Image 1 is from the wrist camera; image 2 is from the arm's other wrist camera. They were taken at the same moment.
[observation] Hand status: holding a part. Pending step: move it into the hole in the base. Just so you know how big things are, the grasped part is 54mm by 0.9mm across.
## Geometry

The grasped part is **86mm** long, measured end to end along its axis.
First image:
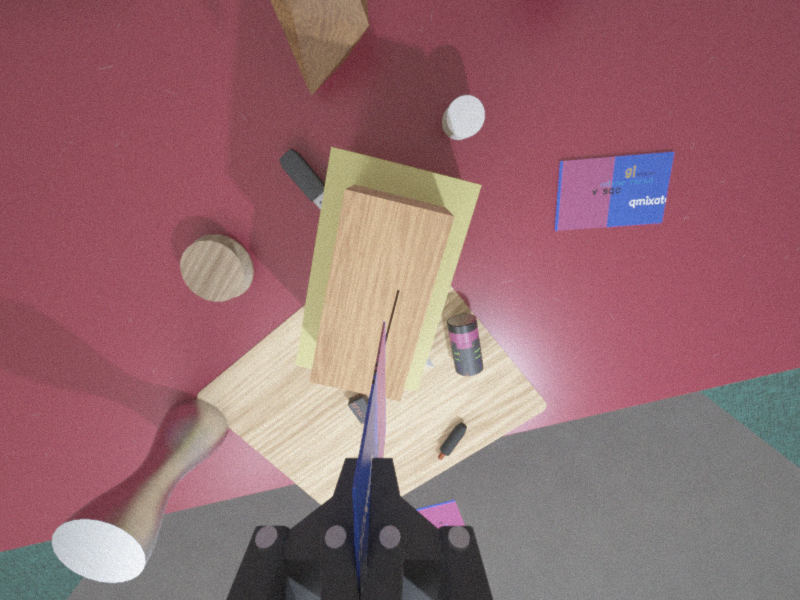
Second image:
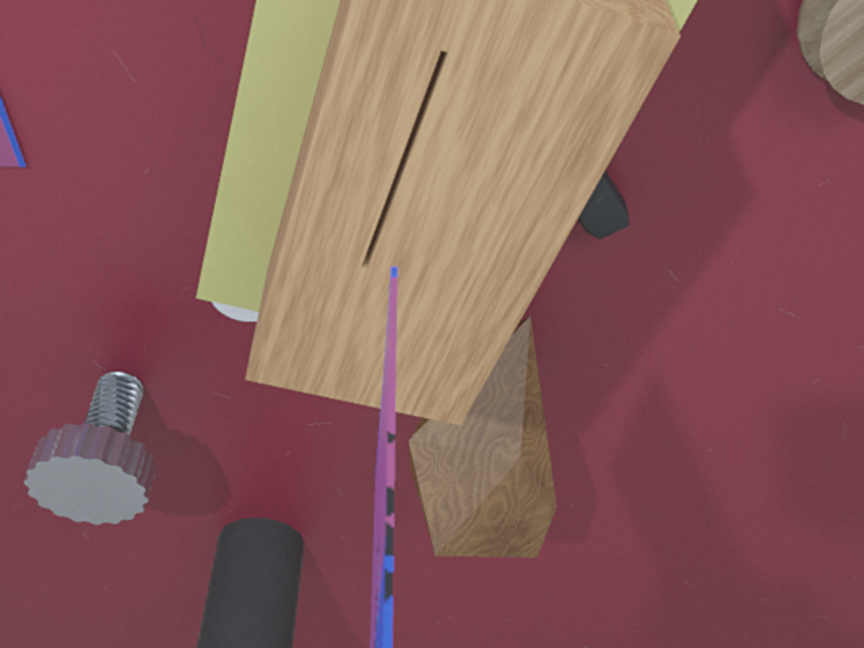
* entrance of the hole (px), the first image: (387, 333)
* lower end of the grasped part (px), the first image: (384, 379)
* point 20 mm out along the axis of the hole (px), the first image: (386, 350)
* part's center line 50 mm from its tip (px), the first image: (374, 464)
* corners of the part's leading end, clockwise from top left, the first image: (383, 324), (385, 324), (385, 429), (383, 429)
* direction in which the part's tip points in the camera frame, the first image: [0.04, -0.31, 0.95]
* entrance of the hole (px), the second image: (400, 170)
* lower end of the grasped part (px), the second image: (385, 386)
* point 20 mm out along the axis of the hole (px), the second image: (397, 234)
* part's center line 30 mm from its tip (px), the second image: (380, 558)
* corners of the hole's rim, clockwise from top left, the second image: (439, 54), (446, 56), (368, 265), (362, 264)
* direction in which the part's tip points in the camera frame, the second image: [-0.02, -0.74, 0.68]
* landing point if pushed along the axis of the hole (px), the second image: (395, 186)
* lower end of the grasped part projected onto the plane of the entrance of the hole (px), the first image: (388, 327)
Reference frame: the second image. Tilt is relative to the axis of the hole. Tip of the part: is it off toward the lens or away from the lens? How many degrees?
Toward the lens, 3°
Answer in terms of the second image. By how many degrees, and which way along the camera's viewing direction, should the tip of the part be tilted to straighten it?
3° away from the camera
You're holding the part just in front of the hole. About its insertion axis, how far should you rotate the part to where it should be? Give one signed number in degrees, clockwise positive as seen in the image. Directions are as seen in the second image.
+13°
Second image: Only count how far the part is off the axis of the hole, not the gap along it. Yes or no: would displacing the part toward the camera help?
Yes
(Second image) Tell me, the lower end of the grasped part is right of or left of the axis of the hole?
left
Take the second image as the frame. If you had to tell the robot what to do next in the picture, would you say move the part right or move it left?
I'd say move it right.
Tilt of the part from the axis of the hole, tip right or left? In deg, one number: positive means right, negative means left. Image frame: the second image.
-1
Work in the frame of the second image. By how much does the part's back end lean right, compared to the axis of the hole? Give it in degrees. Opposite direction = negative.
1
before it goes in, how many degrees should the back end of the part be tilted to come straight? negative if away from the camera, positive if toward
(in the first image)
-2°
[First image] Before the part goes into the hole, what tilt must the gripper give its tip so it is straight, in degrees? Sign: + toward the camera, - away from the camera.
+2°
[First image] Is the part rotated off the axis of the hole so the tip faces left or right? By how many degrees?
right, 1 degree
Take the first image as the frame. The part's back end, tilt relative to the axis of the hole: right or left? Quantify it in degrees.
left, 1 degree
